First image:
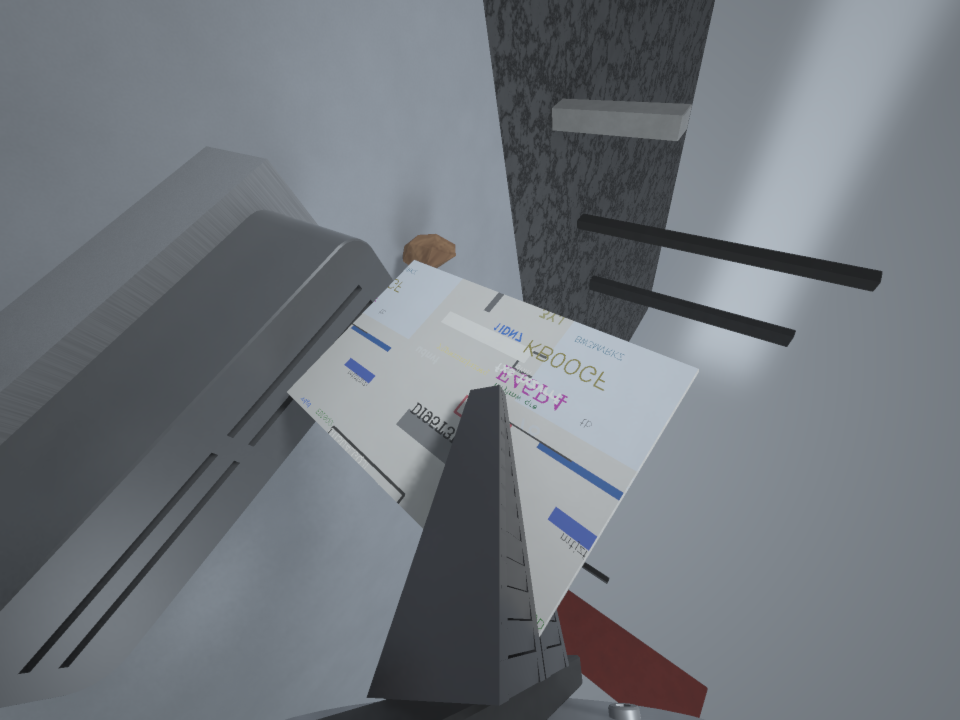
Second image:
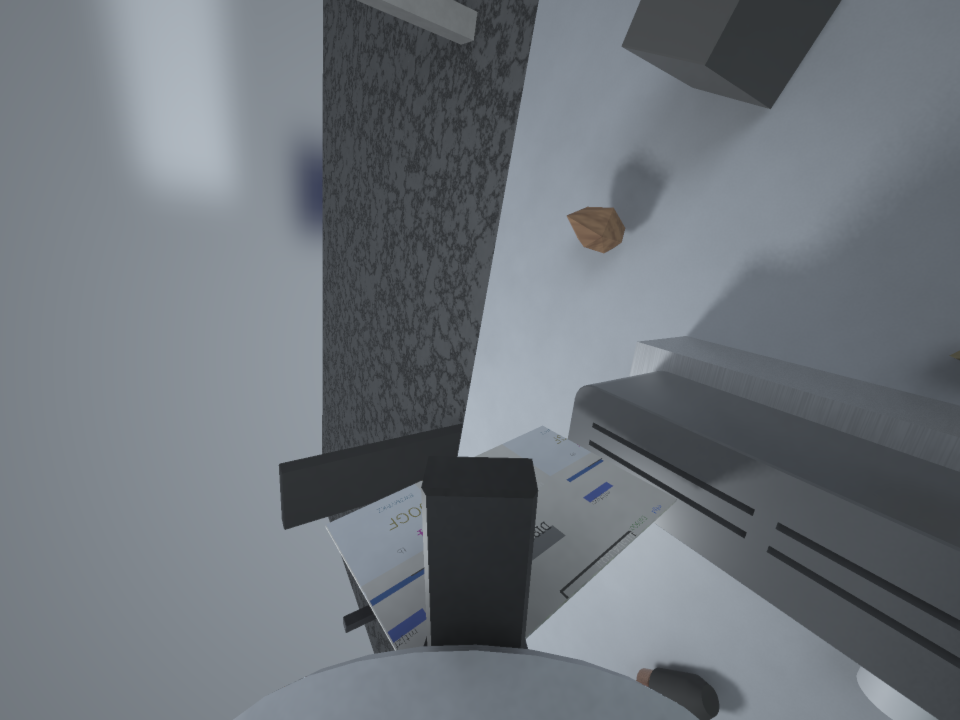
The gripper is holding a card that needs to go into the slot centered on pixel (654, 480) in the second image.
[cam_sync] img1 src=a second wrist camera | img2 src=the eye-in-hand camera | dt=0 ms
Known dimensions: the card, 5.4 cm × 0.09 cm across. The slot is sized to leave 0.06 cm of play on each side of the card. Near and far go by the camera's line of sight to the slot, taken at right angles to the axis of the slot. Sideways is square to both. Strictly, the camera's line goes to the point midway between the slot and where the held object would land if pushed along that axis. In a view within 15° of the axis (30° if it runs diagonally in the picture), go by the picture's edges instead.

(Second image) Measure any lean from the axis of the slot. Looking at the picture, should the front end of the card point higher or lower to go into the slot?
lower
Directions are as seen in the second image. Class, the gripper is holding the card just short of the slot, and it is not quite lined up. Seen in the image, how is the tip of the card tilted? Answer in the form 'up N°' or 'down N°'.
up 7°
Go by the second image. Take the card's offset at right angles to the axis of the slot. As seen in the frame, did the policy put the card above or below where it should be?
Above
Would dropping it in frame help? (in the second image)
Yes
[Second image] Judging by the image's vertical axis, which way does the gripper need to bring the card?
Down
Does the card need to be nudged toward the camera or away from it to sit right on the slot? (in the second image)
Toward it
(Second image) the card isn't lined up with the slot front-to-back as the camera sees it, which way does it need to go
forward, toward the camera
